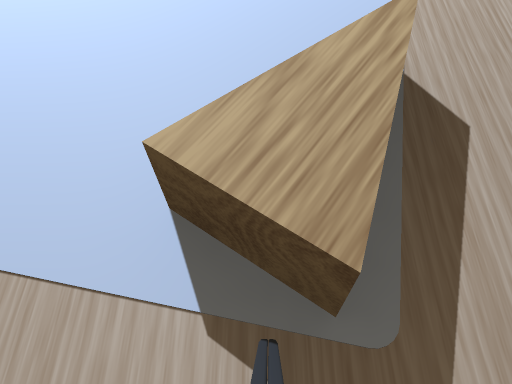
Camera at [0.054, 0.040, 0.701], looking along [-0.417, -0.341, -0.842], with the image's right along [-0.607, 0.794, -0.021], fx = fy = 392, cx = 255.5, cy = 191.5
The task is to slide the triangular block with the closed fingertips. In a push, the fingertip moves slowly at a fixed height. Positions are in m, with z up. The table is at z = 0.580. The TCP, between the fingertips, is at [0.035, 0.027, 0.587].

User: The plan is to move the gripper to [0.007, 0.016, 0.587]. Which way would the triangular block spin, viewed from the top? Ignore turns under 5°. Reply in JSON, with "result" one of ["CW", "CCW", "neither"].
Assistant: {"result": "neither"}

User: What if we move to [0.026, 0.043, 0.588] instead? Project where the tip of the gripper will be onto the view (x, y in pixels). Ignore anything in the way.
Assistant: [334, 352]

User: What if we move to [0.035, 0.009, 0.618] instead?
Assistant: [203, 263]
